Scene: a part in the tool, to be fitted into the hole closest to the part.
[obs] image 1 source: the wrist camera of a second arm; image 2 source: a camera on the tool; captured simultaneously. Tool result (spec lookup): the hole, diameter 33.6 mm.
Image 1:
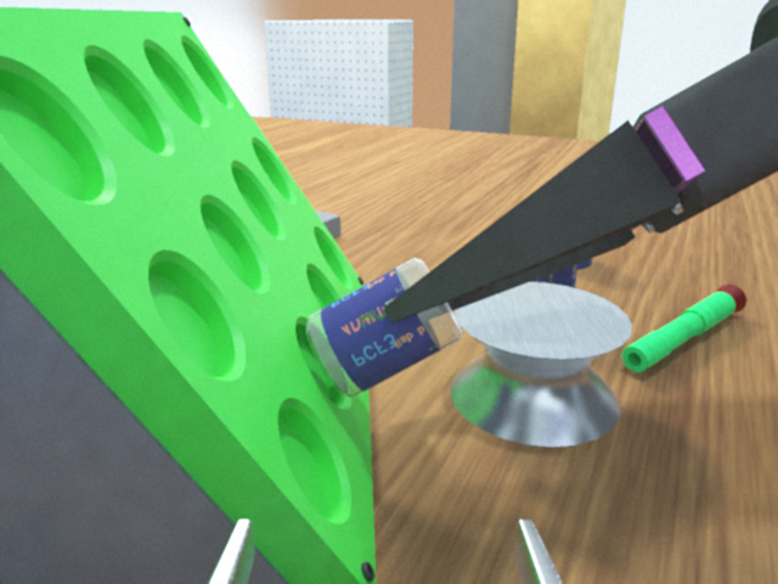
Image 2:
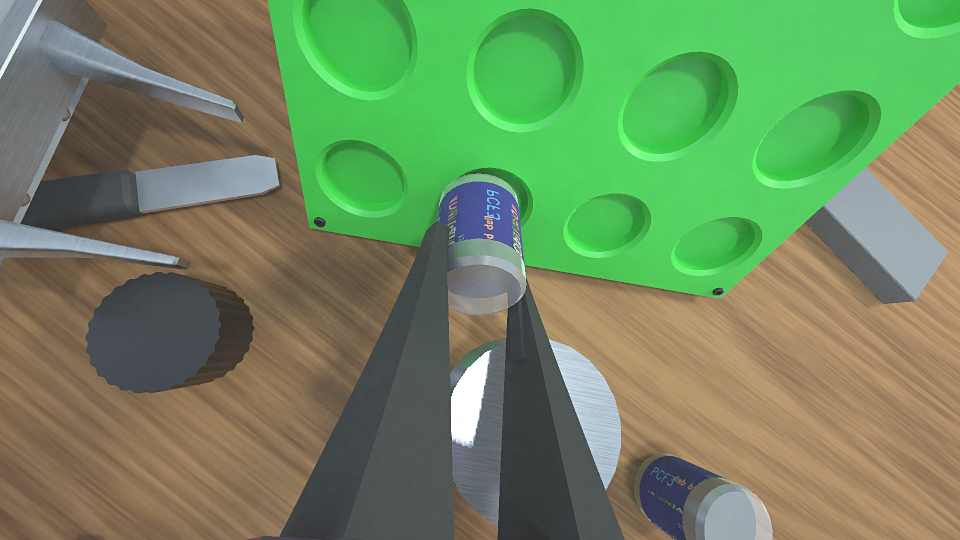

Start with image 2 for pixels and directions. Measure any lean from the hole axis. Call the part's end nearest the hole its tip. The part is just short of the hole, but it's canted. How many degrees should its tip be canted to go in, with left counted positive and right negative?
-2.6°

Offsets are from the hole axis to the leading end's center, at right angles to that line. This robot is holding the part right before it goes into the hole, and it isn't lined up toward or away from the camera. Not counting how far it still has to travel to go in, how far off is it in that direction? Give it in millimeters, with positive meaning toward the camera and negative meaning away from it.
+3.6 mm

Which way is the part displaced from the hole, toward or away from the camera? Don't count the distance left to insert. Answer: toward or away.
toward

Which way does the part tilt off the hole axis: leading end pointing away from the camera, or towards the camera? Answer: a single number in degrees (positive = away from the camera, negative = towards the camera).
-2.1

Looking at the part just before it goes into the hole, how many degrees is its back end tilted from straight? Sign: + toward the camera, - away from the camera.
-2.1°
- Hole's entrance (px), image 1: (324, 362)
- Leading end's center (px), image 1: (327, 358)
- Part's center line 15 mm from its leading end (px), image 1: (364, 338)
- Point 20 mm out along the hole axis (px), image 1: (371, 336)
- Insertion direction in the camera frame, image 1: [-0.86, 0.49, 0.16]
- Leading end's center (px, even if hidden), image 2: (478, 203)
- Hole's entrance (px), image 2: (488, 206)
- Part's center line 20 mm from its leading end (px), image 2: (478, 237)
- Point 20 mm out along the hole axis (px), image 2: (487, 237)
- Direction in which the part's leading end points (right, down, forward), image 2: [0.00, -0.76, 0.65]
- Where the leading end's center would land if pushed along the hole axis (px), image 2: (479, 198)
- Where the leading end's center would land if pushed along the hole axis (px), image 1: (319, 363)
